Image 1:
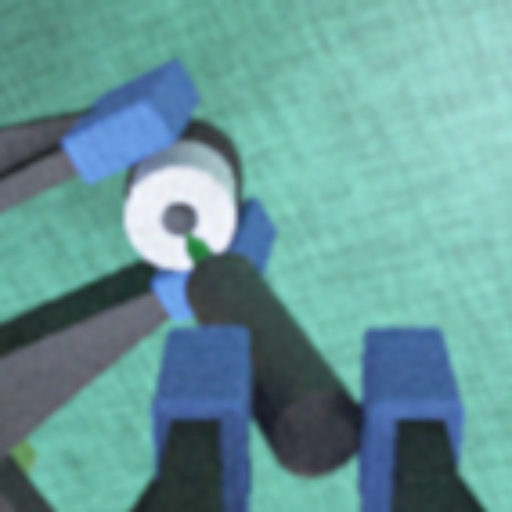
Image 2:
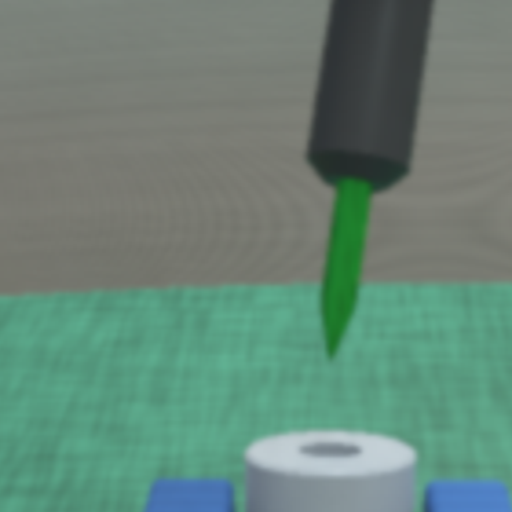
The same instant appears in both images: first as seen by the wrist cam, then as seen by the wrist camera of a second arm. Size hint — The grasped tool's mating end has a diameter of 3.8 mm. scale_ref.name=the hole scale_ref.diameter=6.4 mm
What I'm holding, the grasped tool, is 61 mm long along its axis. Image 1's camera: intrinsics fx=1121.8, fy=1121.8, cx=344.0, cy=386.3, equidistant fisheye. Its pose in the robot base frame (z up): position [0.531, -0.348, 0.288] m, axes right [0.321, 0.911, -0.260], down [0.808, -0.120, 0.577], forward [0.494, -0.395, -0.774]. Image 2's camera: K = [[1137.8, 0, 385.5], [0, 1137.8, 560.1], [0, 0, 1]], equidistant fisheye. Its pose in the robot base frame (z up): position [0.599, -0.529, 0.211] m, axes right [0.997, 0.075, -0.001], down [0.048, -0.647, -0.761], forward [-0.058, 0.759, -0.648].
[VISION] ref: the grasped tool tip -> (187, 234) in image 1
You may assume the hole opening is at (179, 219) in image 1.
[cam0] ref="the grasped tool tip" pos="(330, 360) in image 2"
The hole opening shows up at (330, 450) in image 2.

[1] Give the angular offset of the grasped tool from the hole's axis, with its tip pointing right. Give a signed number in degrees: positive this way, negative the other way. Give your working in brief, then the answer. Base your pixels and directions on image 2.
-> Tip at (330, 360)
30 mm back along its center line: (371, 75)
If it were straight, that would be at (336, 57)
The difference has a component of 36.2 px right
At about 10.11 px/mm, that's 36.2 / 10.11 = 3.6 mm
Its tail end leans asin(3.6 / 30) = 7° that way, so its tip points left
Answer: -7

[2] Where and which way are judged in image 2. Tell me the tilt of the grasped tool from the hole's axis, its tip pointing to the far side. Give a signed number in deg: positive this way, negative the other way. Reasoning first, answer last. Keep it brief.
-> If it were straight, the grasped tool would be seen about 81° from end-on
It's seen about 95° from end-on
Its tail end leans 95 - 81 = 14° to the far side, so its tip points to the near side
Answer: -14

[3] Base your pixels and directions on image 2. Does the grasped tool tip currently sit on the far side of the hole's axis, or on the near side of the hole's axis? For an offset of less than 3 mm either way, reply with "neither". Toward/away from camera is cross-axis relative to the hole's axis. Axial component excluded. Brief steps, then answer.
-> Image 2: tip at (330, 360), hole at (330, 450)
Image 1: tip at (187, 234), hole at (179, 219)
Let g be the gap along the axis, d the offset away from image 2's camera, and s the offset to the right in image 2
s ≈ -0.2 mm
In image 2 it looks 8.9 mm out along the axis: 0.97 g + 0.24 d = 8.9
In image 1 it looks 1.4 mm across the axis (right is positive): 0.81 d + 0.58 s = 1.4
Solving: g = 8.7 mm, d = 1.9 mm
Answer: neither
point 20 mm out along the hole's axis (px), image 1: (173, 270)
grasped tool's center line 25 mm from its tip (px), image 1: (231, 302)
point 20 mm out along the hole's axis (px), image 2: (333, 248)
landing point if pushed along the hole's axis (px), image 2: (328, 445)
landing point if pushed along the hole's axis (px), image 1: (189, 213)

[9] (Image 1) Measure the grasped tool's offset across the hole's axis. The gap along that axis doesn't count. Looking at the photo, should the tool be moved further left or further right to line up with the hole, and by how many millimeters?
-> Further left, 1.4 mm
